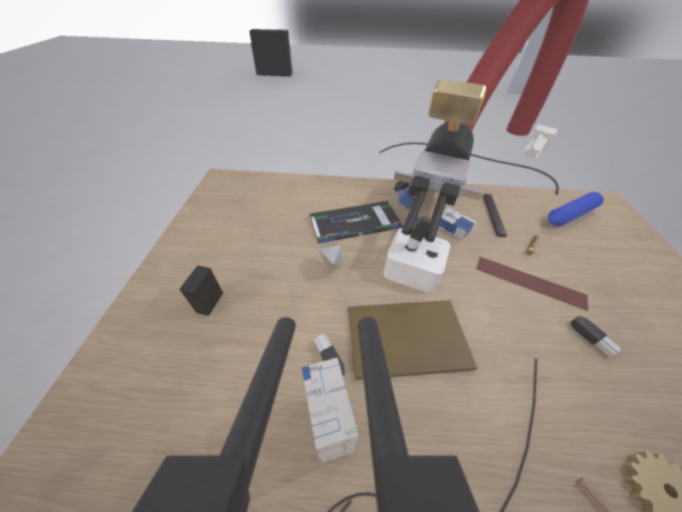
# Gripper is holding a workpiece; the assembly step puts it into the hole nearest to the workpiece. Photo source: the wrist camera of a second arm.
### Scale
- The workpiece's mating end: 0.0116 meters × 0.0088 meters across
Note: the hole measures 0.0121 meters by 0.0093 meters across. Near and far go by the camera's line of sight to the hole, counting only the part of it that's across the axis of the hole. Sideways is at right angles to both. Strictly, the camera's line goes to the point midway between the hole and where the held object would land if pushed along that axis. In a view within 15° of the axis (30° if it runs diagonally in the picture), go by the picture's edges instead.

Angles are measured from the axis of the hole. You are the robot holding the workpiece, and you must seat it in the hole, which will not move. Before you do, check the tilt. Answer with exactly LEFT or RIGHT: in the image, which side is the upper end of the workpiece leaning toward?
RIGHT

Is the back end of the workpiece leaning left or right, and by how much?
Right, 11°

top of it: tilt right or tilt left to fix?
left
